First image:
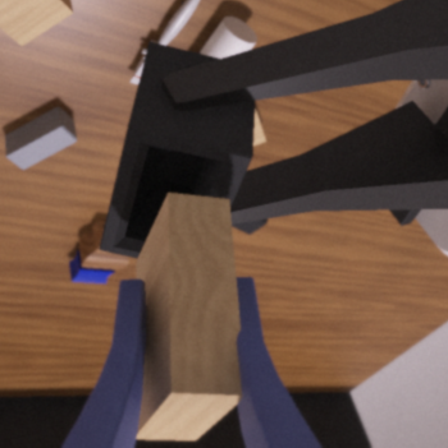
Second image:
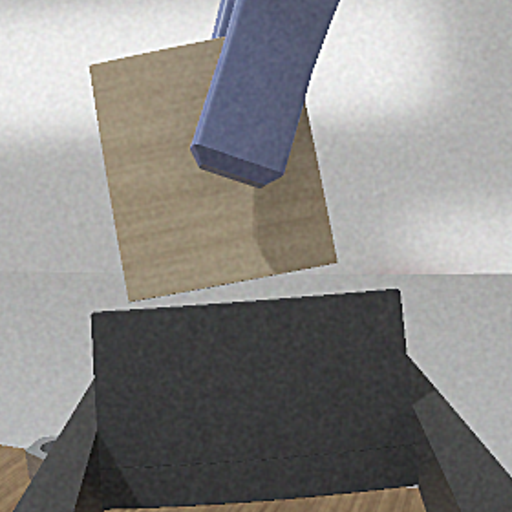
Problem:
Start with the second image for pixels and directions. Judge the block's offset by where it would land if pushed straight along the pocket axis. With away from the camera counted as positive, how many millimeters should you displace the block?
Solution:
3.3 mm
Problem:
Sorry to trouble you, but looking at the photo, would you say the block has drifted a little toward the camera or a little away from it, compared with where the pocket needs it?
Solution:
toward
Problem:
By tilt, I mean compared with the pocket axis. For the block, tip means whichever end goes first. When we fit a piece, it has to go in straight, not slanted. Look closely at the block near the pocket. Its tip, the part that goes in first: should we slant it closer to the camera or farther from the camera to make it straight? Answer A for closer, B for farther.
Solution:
A
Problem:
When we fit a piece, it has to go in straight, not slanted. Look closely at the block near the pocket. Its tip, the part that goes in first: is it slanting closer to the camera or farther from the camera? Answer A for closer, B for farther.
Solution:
B
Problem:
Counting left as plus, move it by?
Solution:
-1.4 mm
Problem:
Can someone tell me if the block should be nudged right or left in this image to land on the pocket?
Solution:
It should be nudged right.
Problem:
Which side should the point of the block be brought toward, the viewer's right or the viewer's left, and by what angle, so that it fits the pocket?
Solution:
The viewer's left, 6°
